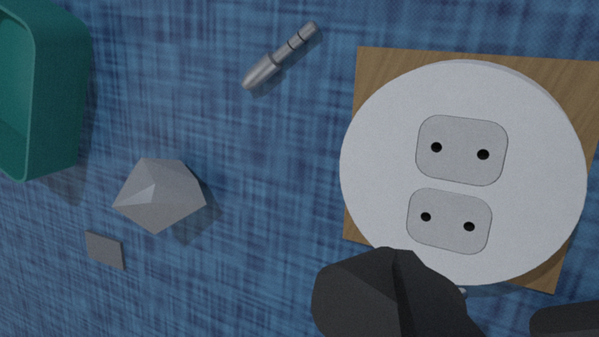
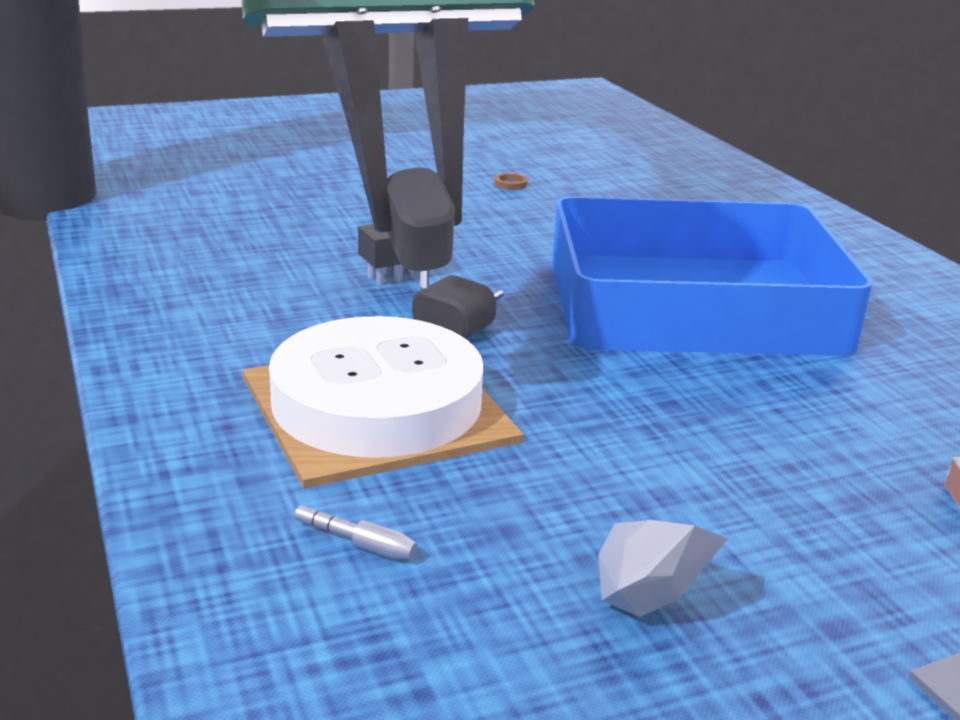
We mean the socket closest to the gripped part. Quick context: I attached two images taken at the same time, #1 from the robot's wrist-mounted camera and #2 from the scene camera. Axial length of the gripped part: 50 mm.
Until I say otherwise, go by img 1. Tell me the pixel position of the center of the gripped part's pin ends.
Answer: (438, 279)
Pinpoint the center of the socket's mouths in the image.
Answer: (447, 221)
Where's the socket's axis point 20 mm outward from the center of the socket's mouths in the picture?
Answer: (440, 240)
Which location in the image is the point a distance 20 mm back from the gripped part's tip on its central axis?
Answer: (409, 295)
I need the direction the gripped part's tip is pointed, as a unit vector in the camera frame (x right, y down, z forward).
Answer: [0.72, -0.08, 0.69]
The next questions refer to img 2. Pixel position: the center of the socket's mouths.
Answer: (411, 353)
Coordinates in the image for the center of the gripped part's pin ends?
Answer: (418, 271)
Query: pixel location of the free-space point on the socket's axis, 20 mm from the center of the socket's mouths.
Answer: (412, 317)
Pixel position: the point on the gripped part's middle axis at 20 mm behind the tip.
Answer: (419, 241)
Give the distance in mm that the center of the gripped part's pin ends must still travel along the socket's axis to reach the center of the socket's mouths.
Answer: 42.1 mm
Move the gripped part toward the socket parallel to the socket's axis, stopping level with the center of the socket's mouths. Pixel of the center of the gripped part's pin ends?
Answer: (417, 349)
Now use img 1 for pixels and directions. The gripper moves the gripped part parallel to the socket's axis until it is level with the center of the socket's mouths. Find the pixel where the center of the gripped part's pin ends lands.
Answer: (453, 232)
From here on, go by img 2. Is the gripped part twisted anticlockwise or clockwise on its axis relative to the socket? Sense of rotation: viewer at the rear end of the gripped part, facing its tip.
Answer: clockwise
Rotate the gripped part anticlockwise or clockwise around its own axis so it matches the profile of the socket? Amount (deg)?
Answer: 5 degrees anticlockwise
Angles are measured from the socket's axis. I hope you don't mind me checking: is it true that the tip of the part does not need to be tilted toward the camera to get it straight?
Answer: No
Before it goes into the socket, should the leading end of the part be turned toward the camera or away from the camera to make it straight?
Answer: toward
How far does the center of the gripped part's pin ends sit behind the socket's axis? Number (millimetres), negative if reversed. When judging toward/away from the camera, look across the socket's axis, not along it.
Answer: 4.9
